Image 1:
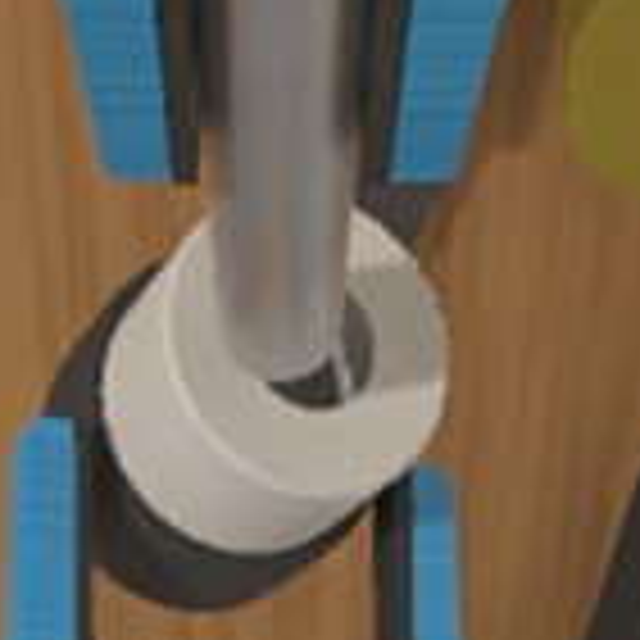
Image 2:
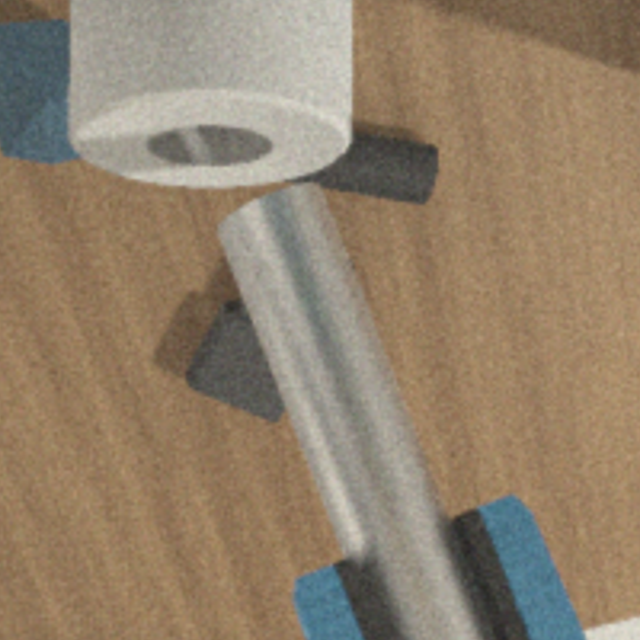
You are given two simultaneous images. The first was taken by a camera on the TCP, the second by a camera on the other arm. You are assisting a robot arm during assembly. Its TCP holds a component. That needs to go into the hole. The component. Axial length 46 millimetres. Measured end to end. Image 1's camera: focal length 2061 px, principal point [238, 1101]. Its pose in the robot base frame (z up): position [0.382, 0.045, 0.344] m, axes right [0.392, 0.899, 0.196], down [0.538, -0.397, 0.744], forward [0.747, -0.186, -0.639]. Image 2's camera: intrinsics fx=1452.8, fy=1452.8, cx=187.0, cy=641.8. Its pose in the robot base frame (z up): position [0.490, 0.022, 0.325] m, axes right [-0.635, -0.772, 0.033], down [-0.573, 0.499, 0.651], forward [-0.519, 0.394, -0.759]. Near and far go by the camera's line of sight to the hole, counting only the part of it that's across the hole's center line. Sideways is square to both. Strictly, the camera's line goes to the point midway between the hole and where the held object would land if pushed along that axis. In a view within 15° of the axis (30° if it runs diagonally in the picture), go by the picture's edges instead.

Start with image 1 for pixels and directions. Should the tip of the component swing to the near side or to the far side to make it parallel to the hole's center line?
Near side
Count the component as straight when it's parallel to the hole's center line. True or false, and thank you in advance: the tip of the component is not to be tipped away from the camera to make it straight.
True
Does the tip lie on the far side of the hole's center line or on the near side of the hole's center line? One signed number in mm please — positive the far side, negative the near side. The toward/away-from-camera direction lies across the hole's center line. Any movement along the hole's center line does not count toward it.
-3.5
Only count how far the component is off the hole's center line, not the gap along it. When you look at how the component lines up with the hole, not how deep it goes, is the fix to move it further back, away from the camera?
Yes
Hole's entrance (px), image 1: [311, 341]
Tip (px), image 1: [278, 317]
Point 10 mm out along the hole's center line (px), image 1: [377, 277]
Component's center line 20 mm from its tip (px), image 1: [280, 159]
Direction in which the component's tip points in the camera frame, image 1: [0.01, 0.03, 1.00]
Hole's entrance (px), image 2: [209, 146]
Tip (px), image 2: [268, 209]
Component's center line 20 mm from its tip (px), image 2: [371, 474]
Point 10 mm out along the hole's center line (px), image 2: [208, 288]
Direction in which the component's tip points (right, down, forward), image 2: [-0.36, -0.93, 0.00]
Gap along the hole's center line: 4.7 mm
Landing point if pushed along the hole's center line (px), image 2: [269, 143]
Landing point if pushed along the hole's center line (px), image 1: [250, 346]
